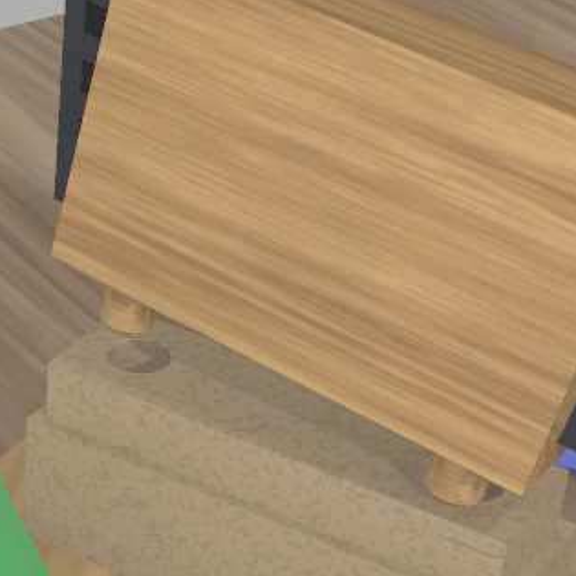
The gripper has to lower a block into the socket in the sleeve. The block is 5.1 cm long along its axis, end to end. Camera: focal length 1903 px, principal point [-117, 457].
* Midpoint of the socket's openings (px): [296, 414]
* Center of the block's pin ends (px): [281, 403]
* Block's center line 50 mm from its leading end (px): [403, 32]
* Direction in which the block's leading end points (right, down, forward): [-0.15, 0.80, 0.58]
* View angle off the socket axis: 55.5 degrees
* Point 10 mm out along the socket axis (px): [303, 349]
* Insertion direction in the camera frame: [0.04, 0.81, 0.59]
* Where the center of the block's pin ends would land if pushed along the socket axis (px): [278, 429]
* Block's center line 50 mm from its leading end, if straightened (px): [320, 29]

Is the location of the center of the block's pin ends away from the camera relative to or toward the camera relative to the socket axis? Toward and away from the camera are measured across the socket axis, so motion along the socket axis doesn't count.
Toward

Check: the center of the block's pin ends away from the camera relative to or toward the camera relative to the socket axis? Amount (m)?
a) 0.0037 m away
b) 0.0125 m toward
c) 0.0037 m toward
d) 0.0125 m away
c

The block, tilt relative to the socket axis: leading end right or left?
Left

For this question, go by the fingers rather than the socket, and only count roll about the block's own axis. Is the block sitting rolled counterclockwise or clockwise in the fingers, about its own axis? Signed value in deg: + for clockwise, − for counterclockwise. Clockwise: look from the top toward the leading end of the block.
0.7

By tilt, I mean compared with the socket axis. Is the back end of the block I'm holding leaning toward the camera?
No.
